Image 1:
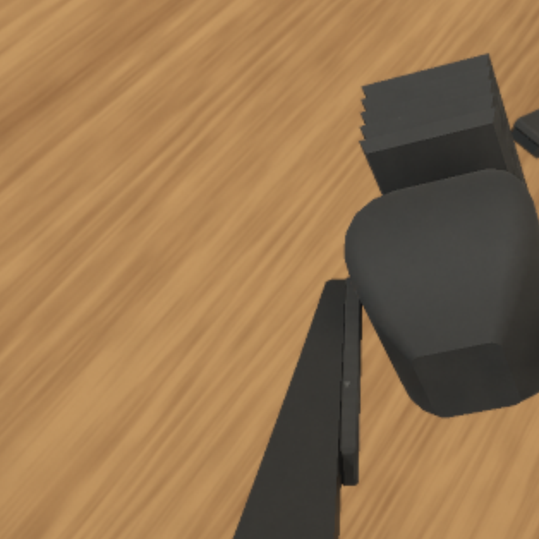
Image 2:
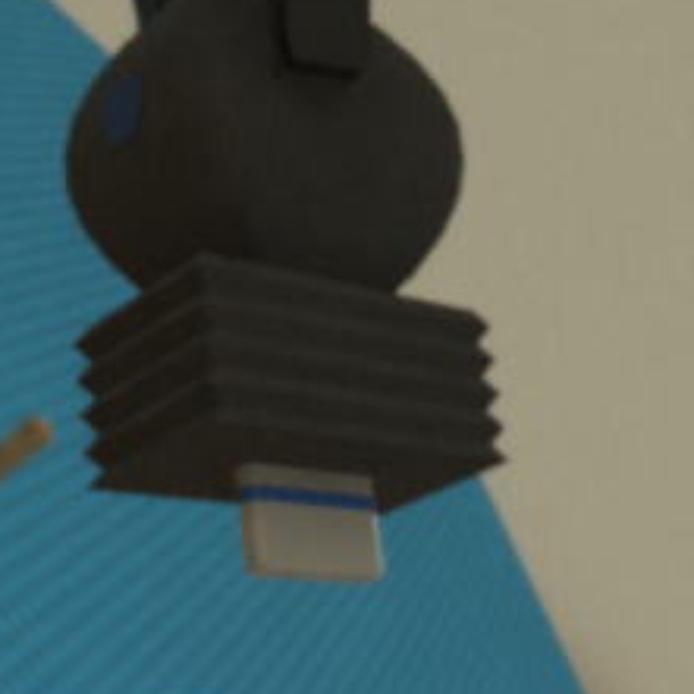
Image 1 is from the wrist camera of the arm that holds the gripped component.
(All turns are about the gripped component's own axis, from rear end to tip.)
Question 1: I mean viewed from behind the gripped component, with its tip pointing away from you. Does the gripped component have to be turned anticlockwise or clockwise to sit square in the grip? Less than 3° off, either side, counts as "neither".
Clockwise

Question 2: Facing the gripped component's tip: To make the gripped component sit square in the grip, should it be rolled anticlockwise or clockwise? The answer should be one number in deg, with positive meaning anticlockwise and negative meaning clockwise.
+17

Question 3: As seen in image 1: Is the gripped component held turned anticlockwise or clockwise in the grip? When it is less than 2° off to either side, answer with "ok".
Anticlockwise

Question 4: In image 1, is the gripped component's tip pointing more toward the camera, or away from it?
Away

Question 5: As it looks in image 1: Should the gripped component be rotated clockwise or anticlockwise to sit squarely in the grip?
Clockwise
